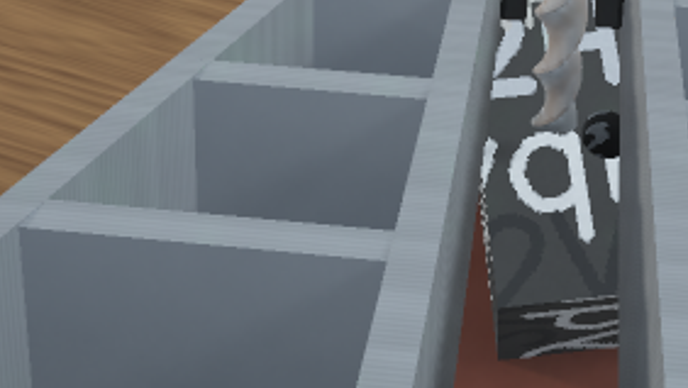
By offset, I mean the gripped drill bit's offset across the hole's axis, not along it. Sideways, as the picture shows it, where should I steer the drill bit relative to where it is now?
Further right
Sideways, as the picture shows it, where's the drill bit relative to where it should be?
Too far left
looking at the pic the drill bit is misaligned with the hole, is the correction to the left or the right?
to the right
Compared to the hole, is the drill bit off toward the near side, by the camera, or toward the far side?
Toward the near side, 2.0 mm.
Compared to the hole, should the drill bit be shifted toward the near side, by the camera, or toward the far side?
Toward the far side, 2.0 mm.
